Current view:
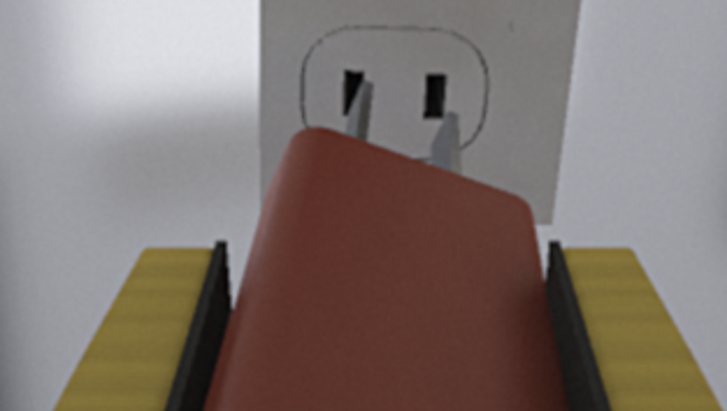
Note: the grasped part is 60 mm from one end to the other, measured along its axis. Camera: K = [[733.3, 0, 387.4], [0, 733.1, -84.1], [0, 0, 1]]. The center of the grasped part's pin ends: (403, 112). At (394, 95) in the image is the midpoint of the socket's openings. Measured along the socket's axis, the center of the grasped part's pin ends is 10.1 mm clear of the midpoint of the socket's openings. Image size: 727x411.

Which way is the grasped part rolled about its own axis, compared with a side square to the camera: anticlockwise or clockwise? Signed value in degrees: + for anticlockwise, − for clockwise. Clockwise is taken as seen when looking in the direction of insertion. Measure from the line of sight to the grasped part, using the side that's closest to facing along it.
-19.6
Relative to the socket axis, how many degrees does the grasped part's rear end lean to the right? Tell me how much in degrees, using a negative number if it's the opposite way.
-3.2
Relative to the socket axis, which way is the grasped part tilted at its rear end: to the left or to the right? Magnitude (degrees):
Left, 3.2°
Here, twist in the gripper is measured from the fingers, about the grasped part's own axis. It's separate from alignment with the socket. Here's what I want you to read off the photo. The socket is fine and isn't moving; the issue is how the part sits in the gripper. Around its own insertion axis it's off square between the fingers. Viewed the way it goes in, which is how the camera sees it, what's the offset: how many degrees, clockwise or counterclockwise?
21.6 degrees clockwise
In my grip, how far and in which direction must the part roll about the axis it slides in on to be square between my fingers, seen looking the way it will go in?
21.6° counterclockwise
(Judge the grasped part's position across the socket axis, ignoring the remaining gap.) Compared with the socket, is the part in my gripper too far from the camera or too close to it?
It's too close to the camera.
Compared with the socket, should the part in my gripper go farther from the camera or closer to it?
It should go farther from the camera.
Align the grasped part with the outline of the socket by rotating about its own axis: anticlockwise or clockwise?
Anticlockwise
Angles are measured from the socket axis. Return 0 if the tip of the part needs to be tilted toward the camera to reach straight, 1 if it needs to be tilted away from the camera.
1
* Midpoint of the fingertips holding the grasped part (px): (387, 282)
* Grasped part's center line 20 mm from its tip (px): (397, 217)
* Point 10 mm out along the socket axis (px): (395, 131)
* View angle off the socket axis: 30.6°
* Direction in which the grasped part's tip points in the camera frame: [0.05, -0.36, 0.93]
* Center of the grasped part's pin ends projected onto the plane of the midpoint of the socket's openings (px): (401, 77)
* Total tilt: 5.2°
